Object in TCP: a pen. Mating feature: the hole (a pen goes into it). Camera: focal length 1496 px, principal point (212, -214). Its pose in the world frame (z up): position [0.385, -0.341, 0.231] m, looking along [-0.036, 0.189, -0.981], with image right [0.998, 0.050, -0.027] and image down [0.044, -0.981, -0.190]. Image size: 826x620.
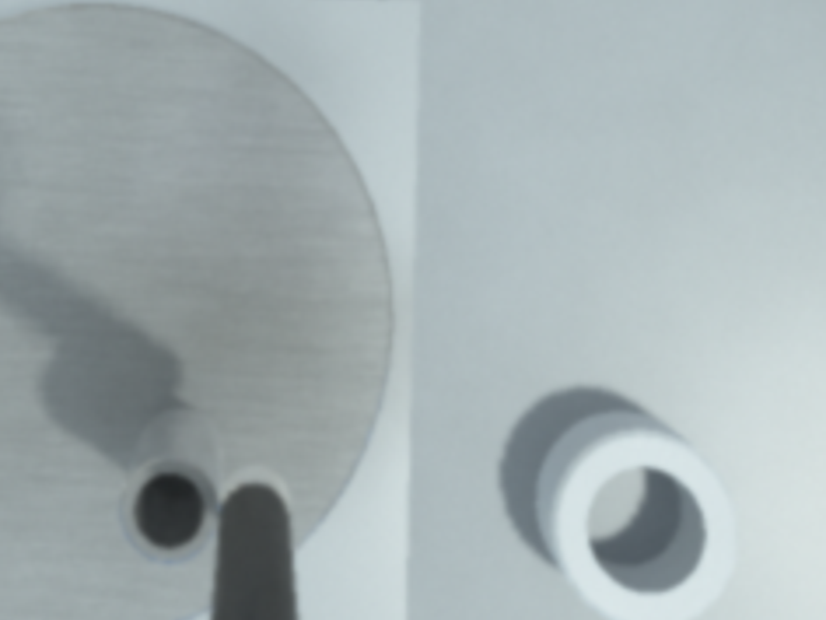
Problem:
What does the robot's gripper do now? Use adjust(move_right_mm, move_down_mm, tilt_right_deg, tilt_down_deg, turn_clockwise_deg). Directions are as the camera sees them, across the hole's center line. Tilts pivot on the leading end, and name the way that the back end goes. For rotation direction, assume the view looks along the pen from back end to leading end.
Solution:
adjust(-11.3, 1.4, 0, 0, 0)
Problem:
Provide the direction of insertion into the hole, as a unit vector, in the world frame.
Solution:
[0.00, 0.00, -1.00]
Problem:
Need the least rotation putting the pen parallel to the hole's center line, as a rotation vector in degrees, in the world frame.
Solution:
[0, 0, 0]
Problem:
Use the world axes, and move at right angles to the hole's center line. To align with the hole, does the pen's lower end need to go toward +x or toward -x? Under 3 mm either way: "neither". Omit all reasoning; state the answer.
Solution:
-x
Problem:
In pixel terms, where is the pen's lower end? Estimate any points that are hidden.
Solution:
(254, 500)
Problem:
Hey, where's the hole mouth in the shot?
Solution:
(169, 510)
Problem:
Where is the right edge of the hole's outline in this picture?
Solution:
(205, 510)
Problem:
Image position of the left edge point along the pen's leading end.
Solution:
(227, 499)
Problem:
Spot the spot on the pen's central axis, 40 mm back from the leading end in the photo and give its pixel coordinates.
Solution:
(254, 604)
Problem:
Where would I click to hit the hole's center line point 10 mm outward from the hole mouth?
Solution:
(164, 533)
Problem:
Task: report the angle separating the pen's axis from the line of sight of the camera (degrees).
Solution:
14.5°
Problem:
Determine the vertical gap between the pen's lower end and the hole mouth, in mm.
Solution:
0 mm
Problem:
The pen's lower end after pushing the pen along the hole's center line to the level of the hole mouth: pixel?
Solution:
(254, 499)
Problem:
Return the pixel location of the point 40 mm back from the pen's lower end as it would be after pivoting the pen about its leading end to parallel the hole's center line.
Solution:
(254, 604)
